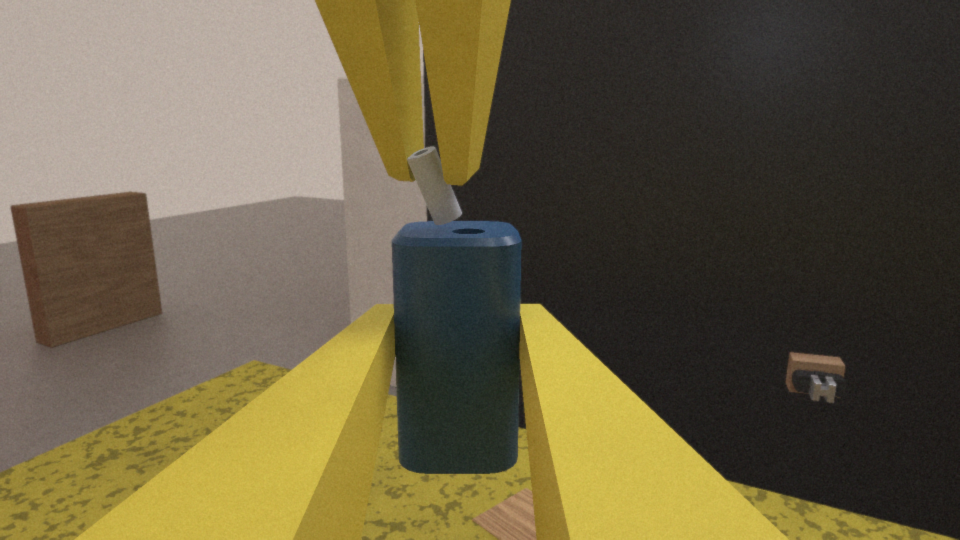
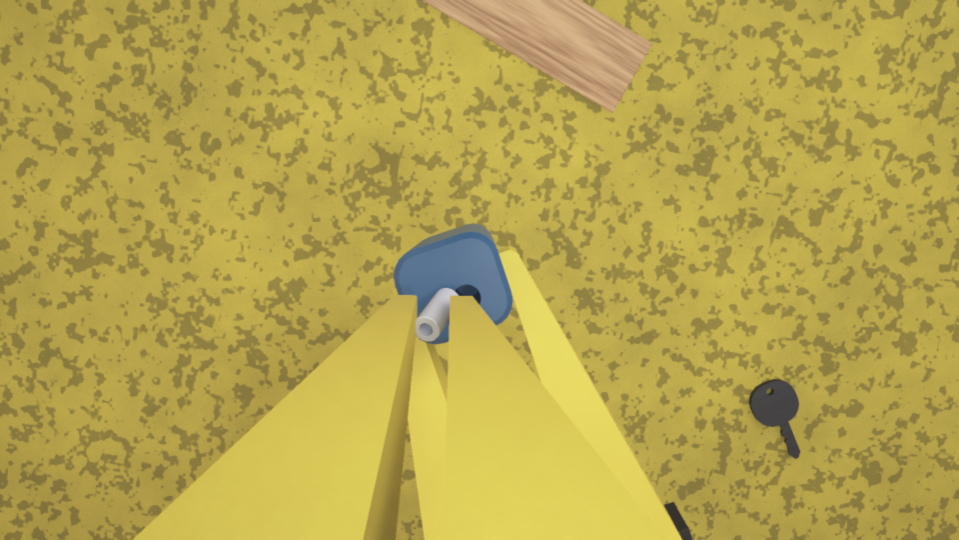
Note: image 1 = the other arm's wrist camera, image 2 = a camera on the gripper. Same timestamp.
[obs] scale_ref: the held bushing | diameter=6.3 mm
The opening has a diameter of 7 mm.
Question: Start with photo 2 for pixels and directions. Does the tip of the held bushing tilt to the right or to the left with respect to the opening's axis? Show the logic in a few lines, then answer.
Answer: Tip at (447, 299)
10 mm back along its center line: (433, 318)
If it were straight, that would be at (445, 307)
The difference has a component of 12.1 px to the left
At about 4.4 px/mm, that's 12.1 / 4.4 = 2.7 mm
Its rear end leans asin(2.7 / 10) = 16° that way, so its tip points to the right
Final answer: Right

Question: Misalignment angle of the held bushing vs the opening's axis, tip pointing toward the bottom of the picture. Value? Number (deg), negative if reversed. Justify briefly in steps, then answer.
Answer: Tip at (447, 299)
10 mm back along its center line: (433, 318)
If it were straight, that would be at (445, 307)
The difference has a component of 12.6 px toward the bottom of the picture
At about 4.34 px/mm, that's 12.6 / 4.34 = 2.9 mm
Its rear end leans asin(2.9 / 10) = 17° that way, so its tip points toward the top of the picture
Final answer: -17
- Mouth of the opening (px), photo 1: (468, 231)
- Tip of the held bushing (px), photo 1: (448, 217)
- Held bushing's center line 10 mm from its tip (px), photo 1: (430, 175)
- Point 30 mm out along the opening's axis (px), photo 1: (468, 83)
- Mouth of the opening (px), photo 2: (466, 298)
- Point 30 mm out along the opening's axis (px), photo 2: (464, 323)
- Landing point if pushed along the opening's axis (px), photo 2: (448, 298)
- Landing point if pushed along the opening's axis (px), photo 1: (448, 230)

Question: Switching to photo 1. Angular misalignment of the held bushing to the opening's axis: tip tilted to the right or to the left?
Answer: Right

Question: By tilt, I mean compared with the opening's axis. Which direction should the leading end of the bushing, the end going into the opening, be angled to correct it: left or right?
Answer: left

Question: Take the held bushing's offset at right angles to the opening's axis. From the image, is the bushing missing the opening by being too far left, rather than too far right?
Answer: Yes

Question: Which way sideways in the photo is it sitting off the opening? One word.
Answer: left
